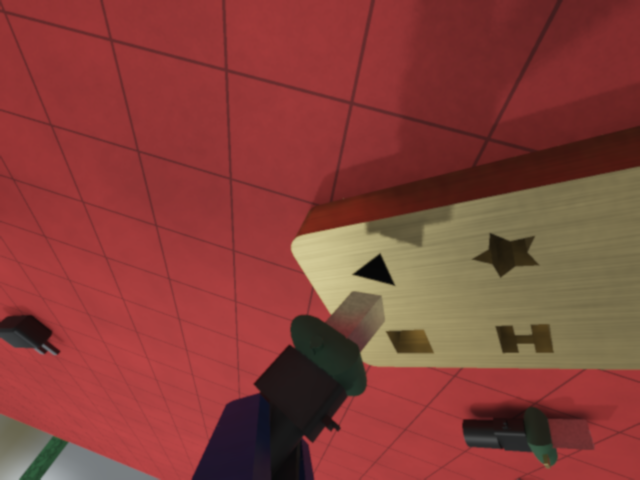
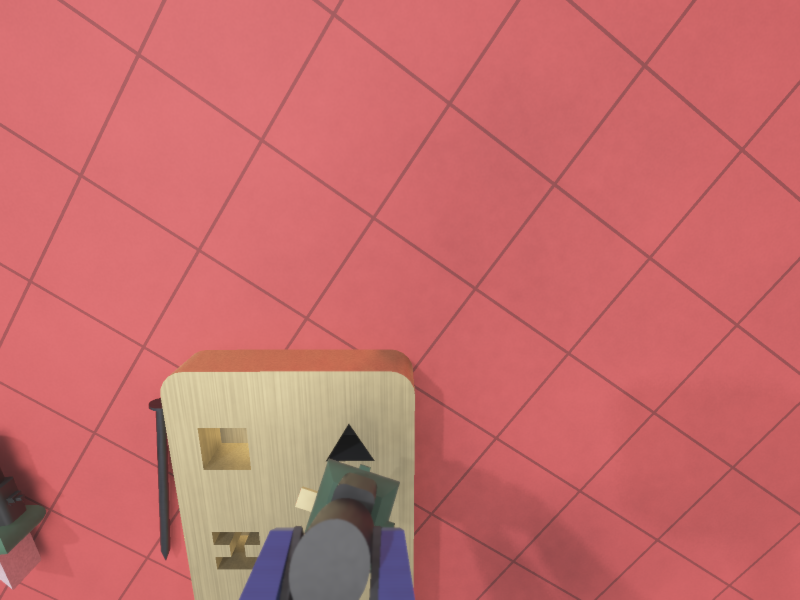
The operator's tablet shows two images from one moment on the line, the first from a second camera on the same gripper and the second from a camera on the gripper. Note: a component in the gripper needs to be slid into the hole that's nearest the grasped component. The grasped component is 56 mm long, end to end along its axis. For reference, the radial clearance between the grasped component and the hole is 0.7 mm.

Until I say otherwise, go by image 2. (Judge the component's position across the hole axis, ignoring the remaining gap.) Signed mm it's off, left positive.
-5 mm
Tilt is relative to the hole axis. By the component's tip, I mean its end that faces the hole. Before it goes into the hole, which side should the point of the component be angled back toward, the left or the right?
It should be angled back toward the left.
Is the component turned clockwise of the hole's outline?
Yes.
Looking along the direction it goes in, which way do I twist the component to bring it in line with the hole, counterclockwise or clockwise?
Twist it 18° counterclockwise.
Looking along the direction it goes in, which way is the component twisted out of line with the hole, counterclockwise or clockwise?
It's twisted 18° clockwise out of line.
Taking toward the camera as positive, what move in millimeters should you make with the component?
3 mm
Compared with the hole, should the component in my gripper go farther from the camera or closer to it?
It should go closer to the camera.
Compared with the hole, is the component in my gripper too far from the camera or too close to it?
It's too far from the camera.
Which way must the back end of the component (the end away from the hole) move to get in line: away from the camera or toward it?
Away from the camera
